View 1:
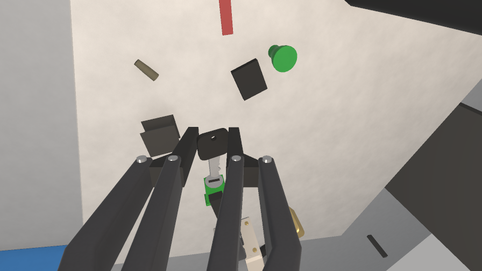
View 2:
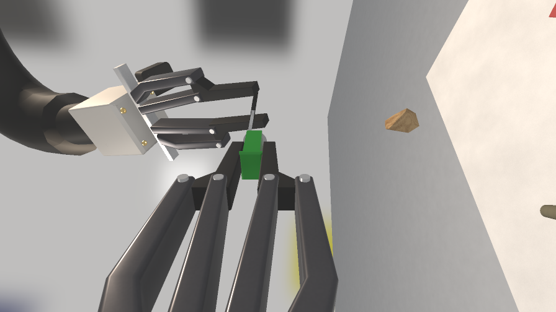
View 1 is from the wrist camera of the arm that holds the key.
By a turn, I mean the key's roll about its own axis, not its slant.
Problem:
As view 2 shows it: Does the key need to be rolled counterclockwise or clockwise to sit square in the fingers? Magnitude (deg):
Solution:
Counterclockwise, 25°

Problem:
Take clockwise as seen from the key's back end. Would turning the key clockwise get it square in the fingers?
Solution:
Yes

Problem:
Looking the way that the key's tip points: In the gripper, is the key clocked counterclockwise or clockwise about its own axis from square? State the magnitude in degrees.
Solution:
Counterclockwise, 25°
